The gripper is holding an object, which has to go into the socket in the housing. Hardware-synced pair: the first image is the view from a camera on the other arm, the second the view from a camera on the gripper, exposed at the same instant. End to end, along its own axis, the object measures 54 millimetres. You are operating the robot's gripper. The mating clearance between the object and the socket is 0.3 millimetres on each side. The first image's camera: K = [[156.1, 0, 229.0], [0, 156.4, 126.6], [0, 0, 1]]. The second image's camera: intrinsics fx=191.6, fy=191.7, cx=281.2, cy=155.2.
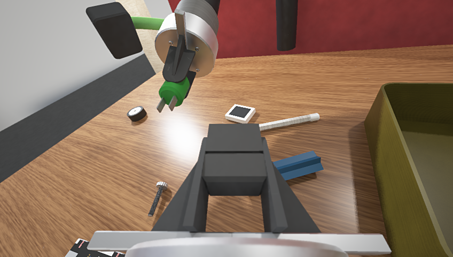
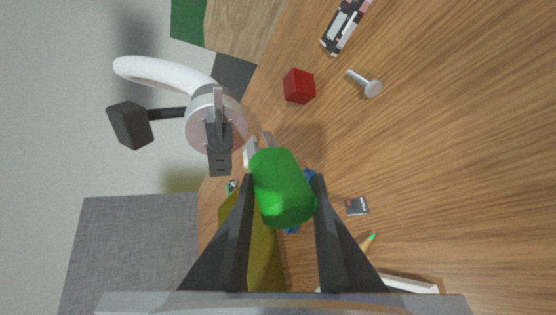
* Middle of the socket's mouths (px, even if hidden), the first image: (233, 135)
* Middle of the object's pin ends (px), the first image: (164, 109)
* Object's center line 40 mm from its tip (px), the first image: (176, 86)
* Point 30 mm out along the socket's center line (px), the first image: (233, 104)
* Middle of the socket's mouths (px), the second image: (220, 165)
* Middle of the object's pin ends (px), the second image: (262, 139)
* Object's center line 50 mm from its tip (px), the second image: (289, 209)
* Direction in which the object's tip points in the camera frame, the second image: [-0.31, -0.67, 0.67]
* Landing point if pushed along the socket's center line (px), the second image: (248, 103)
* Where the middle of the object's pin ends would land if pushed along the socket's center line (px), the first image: (144, 154)
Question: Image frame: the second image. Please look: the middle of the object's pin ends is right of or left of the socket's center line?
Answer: Right
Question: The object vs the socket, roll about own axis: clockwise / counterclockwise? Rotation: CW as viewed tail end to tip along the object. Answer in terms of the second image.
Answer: Clockwise
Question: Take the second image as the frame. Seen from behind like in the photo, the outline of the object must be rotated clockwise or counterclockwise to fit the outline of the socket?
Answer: counterclockwise
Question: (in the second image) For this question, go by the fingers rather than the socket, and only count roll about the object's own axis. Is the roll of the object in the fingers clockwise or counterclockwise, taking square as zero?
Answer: Clockwise
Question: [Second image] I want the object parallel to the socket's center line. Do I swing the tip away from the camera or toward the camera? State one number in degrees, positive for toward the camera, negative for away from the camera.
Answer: -3
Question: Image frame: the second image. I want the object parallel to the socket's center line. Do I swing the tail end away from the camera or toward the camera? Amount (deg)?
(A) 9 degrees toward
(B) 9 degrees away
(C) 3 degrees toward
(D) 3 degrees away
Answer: C
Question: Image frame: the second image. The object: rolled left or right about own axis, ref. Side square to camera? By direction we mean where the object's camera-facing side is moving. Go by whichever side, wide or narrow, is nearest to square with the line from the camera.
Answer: Right
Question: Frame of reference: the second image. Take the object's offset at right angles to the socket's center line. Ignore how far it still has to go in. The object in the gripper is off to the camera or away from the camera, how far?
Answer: To the camera, 60.5 mm.
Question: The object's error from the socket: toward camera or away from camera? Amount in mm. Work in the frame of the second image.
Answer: Toward camera, 60.5 mm.
